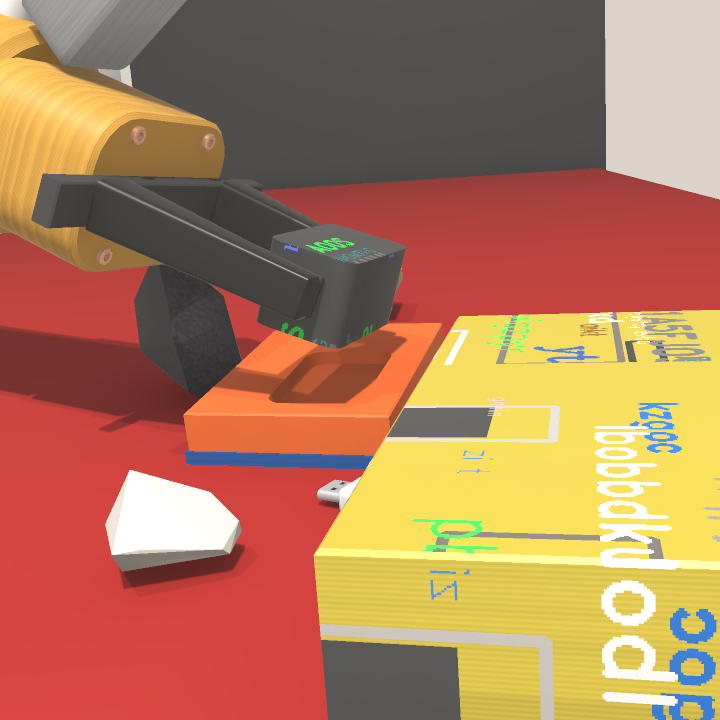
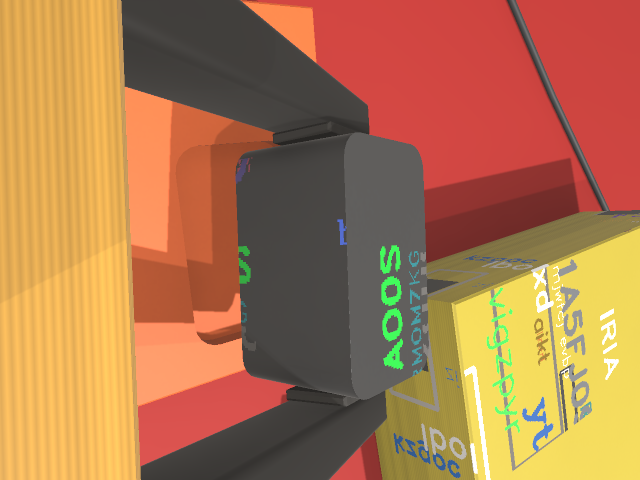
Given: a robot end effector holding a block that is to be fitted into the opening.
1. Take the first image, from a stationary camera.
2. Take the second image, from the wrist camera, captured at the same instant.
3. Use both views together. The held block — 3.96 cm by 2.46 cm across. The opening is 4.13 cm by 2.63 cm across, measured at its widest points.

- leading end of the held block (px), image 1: (325, 321)
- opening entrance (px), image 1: (332, 375)
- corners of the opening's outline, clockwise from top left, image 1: (310, 351), (394, 351), (359, 403), (263, 403)
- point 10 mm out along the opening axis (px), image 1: (329, 341)
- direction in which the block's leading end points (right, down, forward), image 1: [-0.22, 0.92, 0.32]
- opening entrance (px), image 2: (244, 241)
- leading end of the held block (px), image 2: (287, 261)
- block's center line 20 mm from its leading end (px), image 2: (379, 262)
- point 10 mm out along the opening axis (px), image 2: (268, 247)
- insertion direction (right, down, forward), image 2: [-0.57, -0.11, 0.81]
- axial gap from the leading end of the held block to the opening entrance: 16.4 mm
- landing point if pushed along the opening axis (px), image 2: (246, 250)
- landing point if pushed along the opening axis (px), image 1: (331, 377)
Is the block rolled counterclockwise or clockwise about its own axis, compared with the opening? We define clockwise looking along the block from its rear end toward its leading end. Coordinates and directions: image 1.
clockwise
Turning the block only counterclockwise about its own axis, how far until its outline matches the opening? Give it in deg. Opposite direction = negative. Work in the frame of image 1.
+9
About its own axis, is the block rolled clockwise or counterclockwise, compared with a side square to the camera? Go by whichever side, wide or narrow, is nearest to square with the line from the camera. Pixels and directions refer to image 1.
clockwise
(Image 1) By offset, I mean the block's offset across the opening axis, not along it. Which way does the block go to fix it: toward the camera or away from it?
Away from the camera, 1.9 mm.
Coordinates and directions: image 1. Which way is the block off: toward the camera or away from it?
Toward the camera, 1.9 mm.
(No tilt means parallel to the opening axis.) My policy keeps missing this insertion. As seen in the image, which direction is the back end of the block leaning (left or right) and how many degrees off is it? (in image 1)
Right, 18 degrees
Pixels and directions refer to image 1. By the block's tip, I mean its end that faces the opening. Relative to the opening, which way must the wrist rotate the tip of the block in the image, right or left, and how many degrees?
Right, 18 degrees
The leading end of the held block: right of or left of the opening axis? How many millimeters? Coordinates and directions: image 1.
left, 0.4 mm
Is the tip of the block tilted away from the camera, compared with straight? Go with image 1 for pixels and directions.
Yes
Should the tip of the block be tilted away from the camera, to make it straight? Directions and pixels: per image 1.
No
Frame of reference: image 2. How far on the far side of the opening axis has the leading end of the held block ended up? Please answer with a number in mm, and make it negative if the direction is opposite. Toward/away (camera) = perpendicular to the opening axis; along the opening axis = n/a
+0.9
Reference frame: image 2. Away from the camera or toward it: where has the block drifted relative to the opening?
Away from it
